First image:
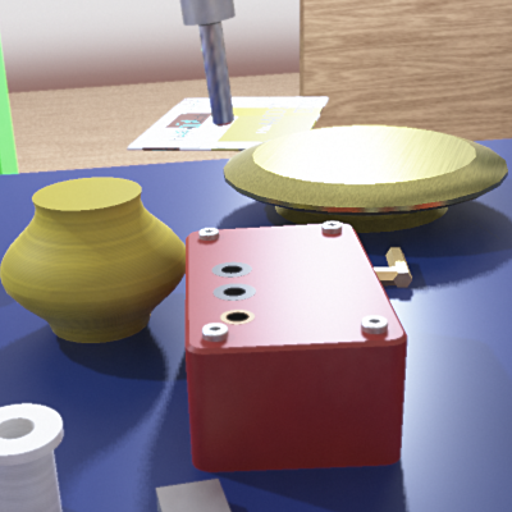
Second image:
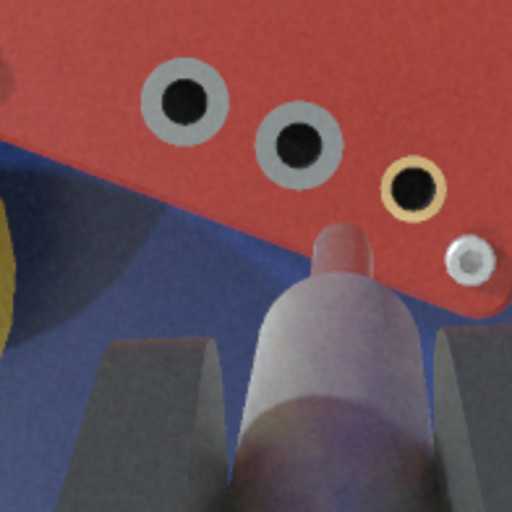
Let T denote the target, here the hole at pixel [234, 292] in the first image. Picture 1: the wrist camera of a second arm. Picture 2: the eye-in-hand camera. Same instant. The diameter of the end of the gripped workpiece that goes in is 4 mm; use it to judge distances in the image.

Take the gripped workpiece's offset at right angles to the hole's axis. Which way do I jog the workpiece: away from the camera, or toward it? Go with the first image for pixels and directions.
away

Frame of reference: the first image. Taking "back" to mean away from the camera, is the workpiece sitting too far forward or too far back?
too far forward

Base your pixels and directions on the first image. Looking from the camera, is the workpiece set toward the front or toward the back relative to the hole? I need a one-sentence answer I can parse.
It is set toward the front.

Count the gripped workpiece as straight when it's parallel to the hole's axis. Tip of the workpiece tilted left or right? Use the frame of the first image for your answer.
Right

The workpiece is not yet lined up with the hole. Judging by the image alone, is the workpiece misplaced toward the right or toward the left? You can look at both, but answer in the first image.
Toward the left
